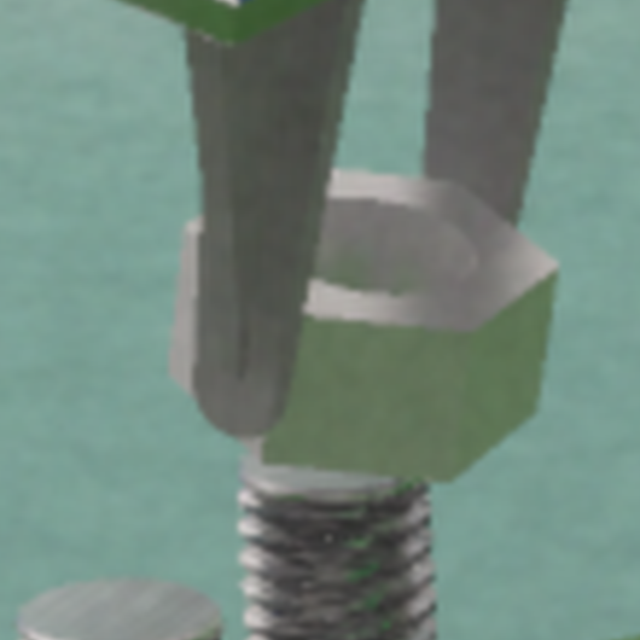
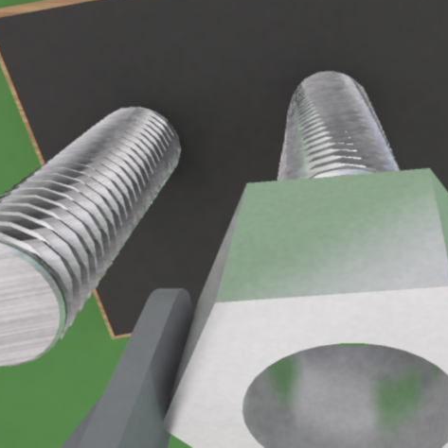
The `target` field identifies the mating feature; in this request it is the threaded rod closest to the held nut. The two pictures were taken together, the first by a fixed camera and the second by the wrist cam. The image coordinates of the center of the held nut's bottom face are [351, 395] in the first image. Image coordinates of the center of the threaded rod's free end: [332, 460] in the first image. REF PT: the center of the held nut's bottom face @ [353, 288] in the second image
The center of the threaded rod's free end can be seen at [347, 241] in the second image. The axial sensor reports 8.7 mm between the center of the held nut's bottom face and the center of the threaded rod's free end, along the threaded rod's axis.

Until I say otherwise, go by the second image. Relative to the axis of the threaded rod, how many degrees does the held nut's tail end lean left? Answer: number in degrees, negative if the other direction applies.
5

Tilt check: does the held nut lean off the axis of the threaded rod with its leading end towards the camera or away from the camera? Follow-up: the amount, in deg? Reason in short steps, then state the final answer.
If it were straight, the held nut would be seen about 31° from end-on
It's seen about 44° from end-on
Its tail end leans 44 - 31 = 13° away from the camera, so its leading end points towards the camera
So: towards, 13°

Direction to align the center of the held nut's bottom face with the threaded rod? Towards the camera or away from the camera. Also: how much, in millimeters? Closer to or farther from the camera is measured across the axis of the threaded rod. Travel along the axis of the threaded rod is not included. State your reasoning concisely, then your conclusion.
The second image: leading end at [353, 288], threaded rod at [347, 241]
The first image: leading end at [351, 395], threaded rod at [332, 460]
Let g be the gap along the axis, d the offset away from the second image's camera, and s the offset to the right in the second image
s ≈ -0.2 mm
In the second image it looks 6.6 mm out along the axis: 0.44 g + 0.9 d = 6.6
In the first image it looks 7.7 mm out along the axis: 0.95 g - 0.15 d + 0.28 s = 7.7
Solving: g = 8.7 mm, d = 3.1 mm
So: towards, 3.1 mm
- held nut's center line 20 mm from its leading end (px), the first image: [371, 248]
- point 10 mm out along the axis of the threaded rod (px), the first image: [328, 381]
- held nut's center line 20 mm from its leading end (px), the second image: [353, 412]
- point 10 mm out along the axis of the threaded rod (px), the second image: [352, 273]
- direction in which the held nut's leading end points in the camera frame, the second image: [0.00, -0.60, 0.80]
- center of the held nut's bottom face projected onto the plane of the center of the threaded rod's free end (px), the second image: [349, 259]
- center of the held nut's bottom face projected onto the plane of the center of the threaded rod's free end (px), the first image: [354, 464]

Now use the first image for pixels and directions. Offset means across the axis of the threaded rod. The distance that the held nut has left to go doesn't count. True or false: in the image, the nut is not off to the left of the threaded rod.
True
